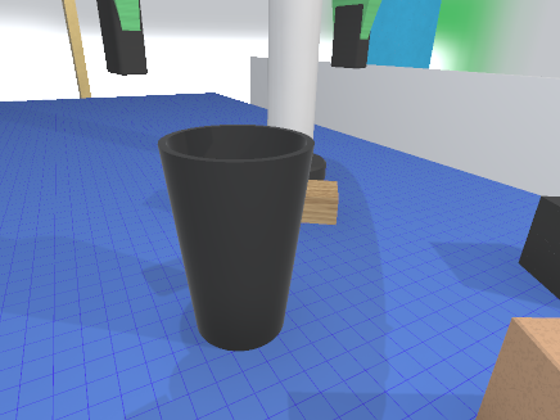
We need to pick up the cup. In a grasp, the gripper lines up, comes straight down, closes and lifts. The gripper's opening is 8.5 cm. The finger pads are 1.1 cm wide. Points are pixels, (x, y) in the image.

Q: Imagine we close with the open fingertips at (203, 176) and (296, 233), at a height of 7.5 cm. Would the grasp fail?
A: No.
